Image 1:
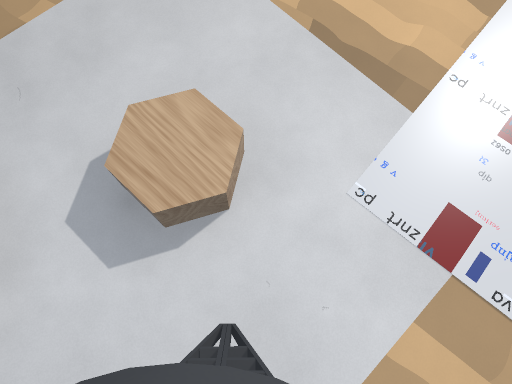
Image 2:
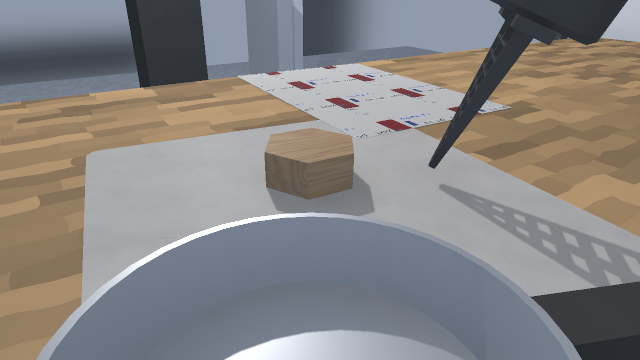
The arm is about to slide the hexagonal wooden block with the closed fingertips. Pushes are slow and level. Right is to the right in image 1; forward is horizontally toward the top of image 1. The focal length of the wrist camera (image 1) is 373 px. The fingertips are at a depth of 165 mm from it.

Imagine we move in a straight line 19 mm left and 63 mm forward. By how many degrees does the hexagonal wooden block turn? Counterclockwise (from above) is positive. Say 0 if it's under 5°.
0
